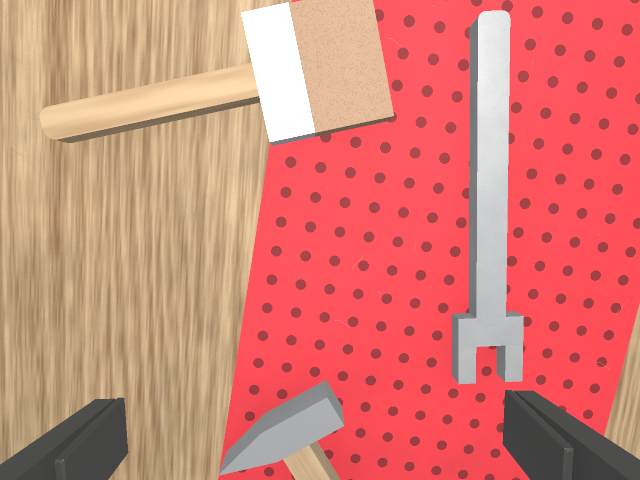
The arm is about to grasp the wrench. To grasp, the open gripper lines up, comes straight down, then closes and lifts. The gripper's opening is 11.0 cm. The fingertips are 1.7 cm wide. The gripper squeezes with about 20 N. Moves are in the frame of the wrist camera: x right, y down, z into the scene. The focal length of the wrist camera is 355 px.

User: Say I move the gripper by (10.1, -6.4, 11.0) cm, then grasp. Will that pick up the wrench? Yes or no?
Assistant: Yes
